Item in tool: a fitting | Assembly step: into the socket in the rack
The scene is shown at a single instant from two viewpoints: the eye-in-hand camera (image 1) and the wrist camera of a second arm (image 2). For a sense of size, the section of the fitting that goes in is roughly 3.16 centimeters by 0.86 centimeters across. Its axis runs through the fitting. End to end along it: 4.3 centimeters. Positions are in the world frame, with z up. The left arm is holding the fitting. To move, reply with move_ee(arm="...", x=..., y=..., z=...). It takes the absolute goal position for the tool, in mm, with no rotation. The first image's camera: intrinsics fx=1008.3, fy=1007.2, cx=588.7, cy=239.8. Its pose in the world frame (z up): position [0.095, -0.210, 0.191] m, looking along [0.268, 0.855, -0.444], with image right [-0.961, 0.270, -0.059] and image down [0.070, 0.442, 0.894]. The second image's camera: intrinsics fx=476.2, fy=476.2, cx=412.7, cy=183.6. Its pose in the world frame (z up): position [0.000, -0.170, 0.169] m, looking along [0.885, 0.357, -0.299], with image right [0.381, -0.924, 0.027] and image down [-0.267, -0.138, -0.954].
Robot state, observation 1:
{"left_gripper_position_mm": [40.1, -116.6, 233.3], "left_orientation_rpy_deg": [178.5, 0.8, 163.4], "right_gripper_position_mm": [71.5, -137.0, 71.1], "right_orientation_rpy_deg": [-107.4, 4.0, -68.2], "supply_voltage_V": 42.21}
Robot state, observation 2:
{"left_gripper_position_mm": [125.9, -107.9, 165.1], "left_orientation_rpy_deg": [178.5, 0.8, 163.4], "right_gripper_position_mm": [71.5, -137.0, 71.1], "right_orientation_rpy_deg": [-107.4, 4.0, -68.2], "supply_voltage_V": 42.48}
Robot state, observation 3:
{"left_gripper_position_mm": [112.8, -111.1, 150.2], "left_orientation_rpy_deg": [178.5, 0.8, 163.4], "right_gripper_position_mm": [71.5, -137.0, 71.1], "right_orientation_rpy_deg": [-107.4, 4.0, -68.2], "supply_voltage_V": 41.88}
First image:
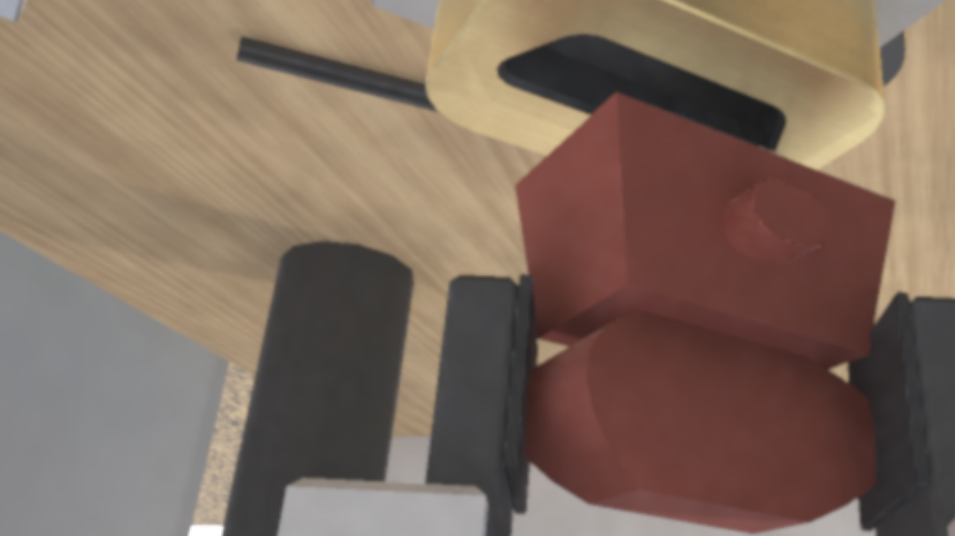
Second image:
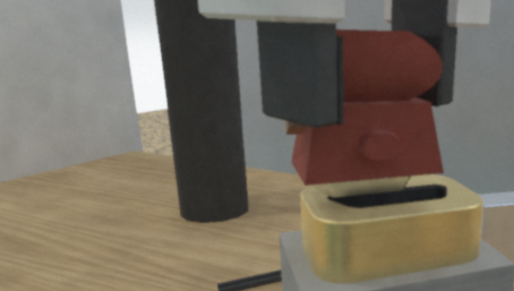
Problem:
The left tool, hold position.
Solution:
move_ee(arm="left", x=112.8, y=-111.1, z=150.2)

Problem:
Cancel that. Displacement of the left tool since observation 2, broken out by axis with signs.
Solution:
[-13.1, -3.2, -14.9]

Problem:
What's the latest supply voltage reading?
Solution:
41.88 V

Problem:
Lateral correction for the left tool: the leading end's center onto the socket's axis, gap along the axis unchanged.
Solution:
move_ee(arm="left", x=116.8, y=-117.9, z=150.2)
